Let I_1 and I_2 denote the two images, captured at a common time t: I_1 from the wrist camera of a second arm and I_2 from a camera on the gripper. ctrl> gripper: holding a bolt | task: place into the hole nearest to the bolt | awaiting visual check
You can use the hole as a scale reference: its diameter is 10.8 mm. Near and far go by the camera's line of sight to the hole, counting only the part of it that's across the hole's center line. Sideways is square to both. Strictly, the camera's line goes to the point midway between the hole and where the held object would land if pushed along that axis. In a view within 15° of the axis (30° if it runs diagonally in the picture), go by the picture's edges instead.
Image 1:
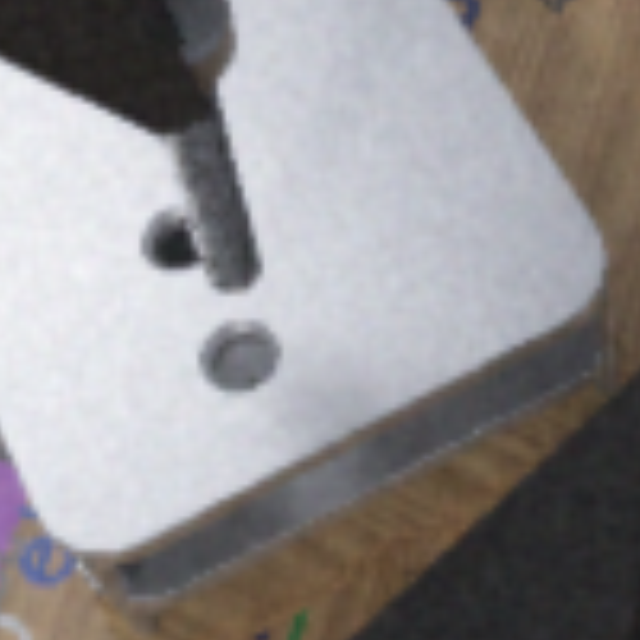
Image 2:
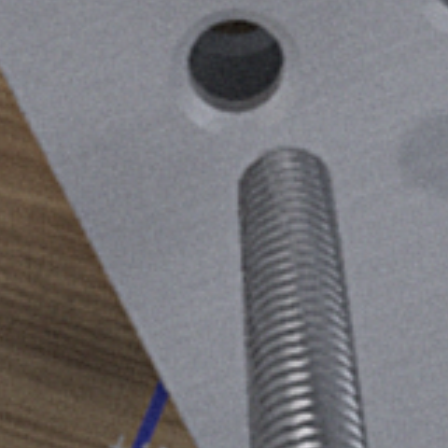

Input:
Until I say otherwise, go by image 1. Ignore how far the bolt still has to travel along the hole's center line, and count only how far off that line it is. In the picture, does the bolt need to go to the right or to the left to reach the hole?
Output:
It needs to go to the left.

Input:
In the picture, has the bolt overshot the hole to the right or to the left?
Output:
It has overshot to the right.

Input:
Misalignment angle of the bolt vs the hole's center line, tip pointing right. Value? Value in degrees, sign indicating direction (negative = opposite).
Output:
-4

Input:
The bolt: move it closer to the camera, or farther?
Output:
Closer

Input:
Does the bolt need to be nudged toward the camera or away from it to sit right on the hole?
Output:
Toward it
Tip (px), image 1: (234, 270)
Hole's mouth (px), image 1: (239, 355)
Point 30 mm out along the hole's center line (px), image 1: (199, 268)
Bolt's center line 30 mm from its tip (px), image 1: (204, 167)
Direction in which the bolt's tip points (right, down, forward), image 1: [-0.05, 0.47, 0.88]
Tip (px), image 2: (285, 186)
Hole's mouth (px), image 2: (235, 73)
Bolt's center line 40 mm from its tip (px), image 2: (306, 420)
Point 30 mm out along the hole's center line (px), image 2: (238, 198)
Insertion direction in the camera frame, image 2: [0.03, -0.60, 0.80]
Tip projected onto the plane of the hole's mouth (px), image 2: (279, 104)
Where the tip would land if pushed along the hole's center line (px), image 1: (259, 328)

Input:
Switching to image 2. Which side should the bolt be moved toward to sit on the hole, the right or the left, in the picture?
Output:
left
